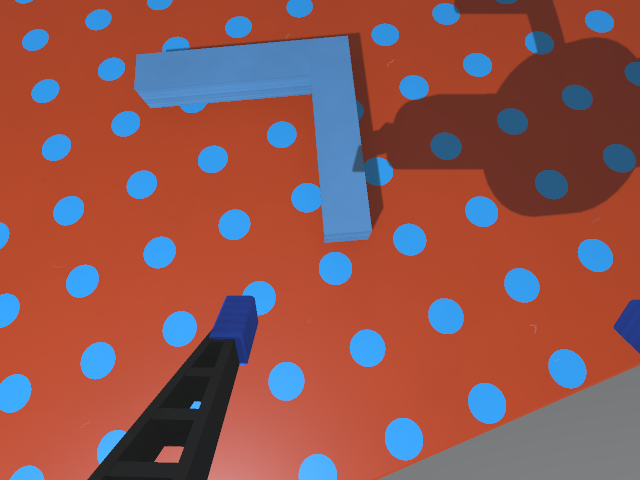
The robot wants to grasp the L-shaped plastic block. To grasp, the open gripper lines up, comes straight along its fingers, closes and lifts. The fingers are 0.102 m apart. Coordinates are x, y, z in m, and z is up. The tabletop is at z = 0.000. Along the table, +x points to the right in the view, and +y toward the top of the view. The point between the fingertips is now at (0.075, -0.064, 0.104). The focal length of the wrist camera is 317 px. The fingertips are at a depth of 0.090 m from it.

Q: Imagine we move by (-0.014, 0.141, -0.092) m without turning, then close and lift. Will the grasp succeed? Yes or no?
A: Yes

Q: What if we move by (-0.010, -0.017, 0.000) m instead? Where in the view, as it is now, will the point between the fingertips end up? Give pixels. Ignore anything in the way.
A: (403, 374)

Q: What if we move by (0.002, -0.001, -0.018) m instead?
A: (424, 315)

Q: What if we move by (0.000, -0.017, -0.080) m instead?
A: (387, 348)

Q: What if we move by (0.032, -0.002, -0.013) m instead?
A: (523, 318)

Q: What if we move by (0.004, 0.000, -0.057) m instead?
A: (402, 314)

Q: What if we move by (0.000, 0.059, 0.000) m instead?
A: (418, 128)

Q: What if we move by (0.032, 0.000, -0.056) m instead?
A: (466, 314)
